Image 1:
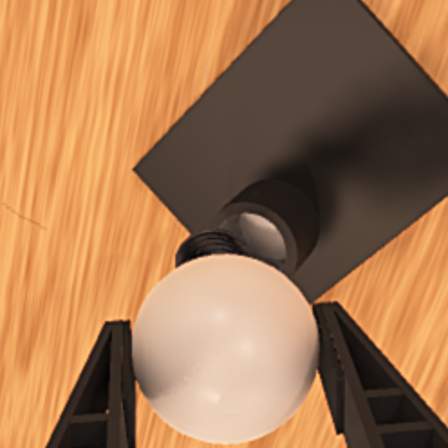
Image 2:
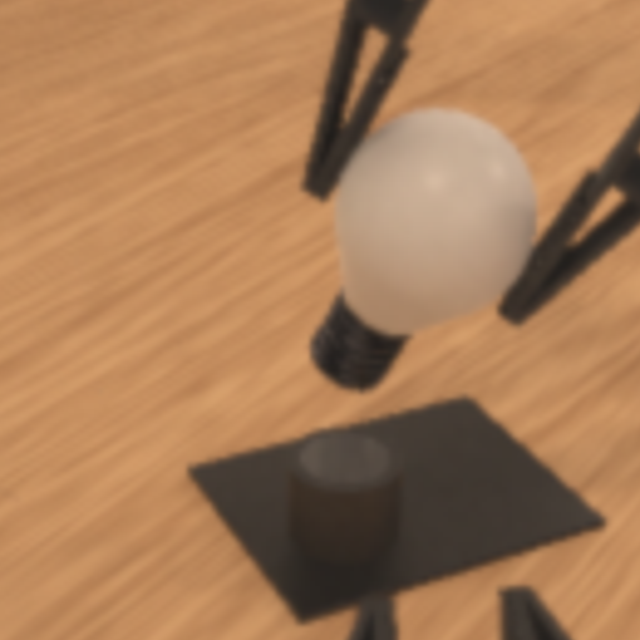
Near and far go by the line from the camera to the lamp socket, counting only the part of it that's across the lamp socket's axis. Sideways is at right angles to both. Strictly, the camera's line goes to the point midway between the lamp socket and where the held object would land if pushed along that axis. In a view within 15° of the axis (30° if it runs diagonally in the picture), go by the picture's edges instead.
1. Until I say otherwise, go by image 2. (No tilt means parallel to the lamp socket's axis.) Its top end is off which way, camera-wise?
Toward the camera.
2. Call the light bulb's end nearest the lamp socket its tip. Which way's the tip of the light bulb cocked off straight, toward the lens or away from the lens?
Away
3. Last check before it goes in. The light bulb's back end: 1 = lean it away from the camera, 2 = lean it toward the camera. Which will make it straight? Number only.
1
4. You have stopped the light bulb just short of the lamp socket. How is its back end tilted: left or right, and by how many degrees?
Right, 24°
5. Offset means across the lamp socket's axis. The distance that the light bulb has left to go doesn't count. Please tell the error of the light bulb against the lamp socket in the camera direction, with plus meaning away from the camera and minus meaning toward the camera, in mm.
+4 mm
